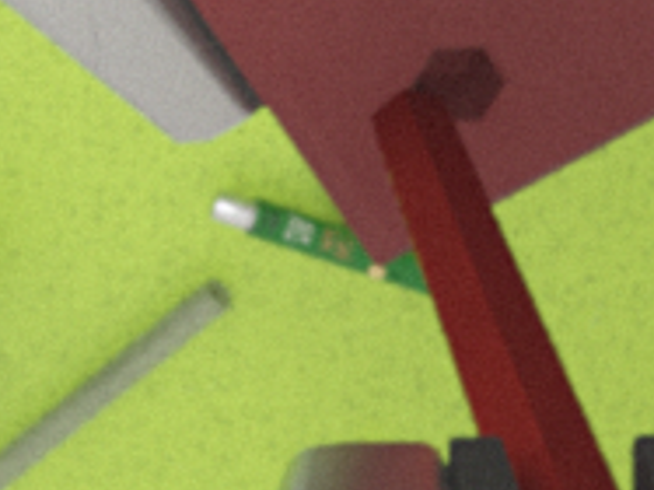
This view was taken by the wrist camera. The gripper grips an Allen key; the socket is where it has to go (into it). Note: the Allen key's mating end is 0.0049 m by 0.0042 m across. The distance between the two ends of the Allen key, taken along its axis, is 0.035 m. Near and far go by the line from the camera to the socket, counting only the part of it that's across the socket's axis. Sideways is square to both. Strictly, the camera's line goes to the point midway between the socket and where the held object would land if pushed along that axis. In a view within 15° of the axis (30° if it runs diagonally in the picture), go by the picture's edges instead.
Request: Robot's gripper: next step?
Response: Swing the Allen key's tail end 2 deg toward the camera, pivoting on its tip. Turn it 16 deg counterclockwise, as seen from its tail end. Move the Allen key 0.3 cm right and 0.1 cm toward the camera. Then guide it straight in.
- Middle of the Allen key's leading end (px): (410, 121)
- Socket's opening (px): (461, 89)
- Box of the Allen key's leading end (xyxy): [370, 86, 449, 155]
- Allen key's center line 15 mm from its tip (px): (481, 301)
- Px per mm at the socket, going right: 17.8
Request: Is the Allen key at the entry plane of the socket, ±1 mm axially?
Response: Yes
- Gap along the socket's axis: 0.0 cm
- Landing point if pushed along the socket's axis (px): (409, 118)
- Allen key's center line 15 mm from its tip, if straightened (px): (470, 295)
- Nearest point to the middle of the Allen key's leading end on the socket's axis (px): (461, 91)
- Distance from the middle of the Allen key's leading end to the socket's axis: 0.3 cm
